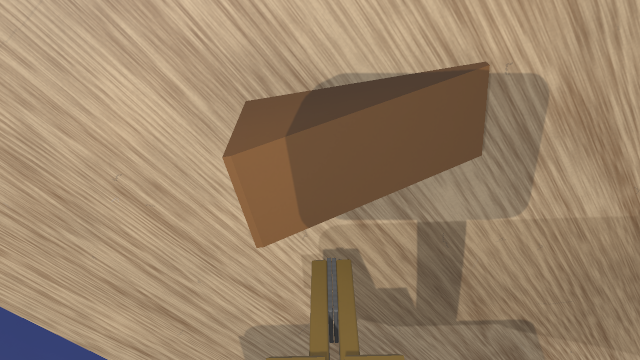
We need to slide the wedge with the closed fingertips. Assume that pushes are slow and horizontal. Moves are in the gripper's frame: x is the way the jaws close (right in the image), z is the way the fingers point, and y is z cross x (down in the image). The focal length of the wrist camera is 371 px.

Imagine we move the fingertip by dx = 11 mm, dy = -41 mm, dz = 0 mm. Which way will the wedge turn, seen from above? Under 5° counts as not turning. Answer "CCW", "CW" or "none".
CCW

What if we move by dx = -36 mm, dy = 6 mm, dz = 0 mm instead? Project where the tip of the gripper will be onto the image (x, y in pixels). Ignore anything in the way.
(233, 286)

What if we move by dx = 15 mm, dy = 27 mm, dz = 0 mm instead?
(371, 318)

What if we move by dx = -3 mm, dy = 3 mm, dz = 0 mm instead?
(324, 279)

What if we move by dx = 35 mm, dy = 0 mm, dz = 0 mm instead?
(430, 270)

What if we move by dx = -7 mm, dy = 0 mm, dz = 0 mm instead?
(310, 274)
